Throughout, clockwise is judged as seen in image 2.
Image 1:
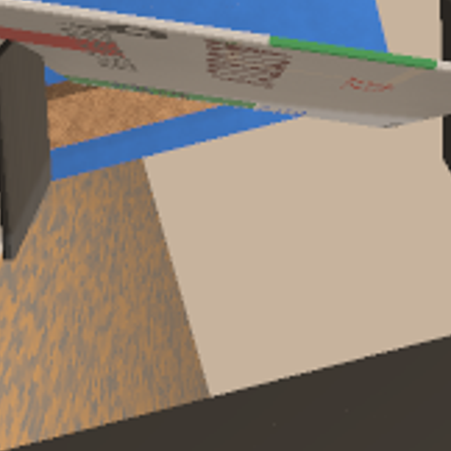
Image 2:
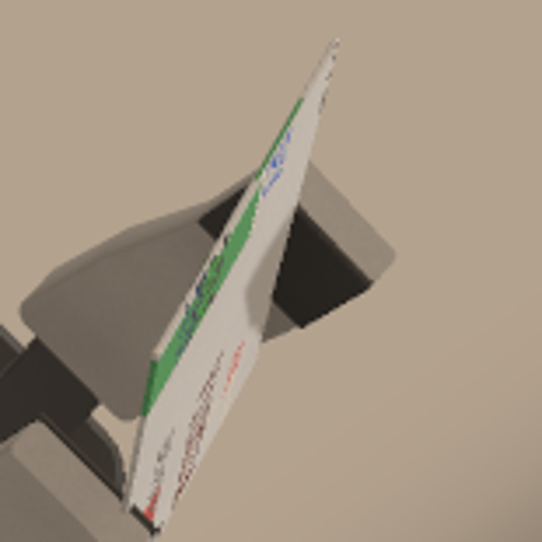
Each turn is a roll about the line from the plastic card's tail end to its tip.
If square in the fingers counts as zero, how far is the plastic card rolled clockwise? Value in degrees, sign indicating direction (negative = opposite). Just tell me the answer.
-11
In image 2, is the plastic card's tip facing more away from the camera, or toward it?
Toward
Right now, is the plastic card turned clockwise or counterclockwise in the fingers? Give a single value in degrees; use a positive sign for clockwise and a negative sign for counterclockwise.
-11
